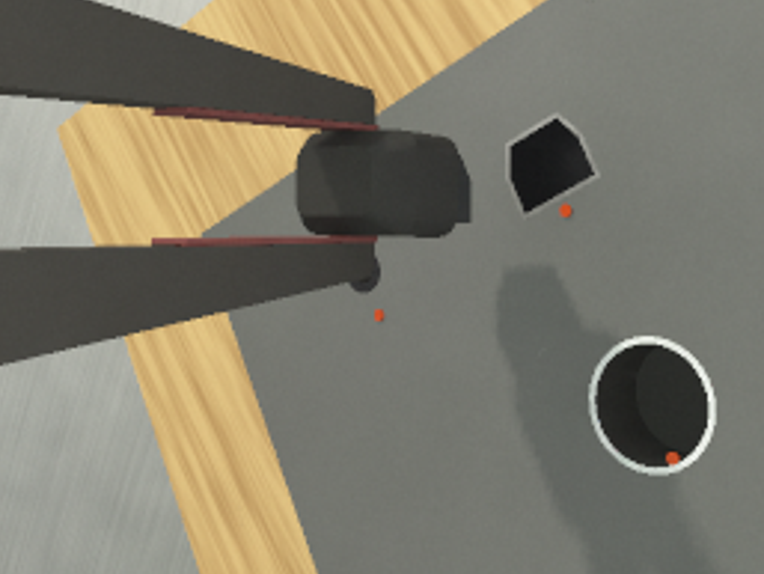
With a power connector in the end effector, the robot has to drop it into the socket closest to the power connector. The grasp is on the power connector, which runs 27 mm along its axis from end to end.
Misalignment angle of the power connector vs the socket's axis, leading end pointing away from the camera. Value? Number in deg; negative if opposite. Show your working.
If it were straight, the power connector would be seen about 35° from end-on
It's seen about 30° from end-on
Its rear end leans 35 - 30 = 5° towards the camera, so its leading end points away from the camera
Answer: 5
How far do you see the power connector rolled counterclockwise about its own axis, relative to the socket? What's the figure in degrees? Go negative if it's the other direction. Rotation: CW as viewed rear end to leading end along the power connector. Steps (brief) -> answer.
Across its leading end, its midline runs from x=433, y=223 to x=435, y=155
Matched to the socket, that would run from x=447, y=219 to x=422, y=159
So it's rolled about 27° clockwise
Answer: -27
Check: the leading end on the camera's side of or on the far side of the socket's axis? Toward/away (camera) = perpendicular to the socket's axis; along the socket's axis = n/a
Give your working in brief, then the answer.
Leading end at x=434, y=189, socket at x=546, y=163
Gap along the axis ≈ 14.1 mm
Pushed straight in, it lands at x=483, y=190
Its miss has a component of 60.5 px away from the camera
Scale that way ≈ 5.33 px/mm
Offset = 60.5 / 5.33 = 11.4 mm
Answer: Far side
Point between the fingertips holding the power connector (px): x=361, y=183
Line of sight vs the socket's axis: 30°
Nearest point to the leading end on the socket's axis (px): x=498, y=159
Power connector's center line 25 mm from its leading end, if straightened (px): x=331, y=185
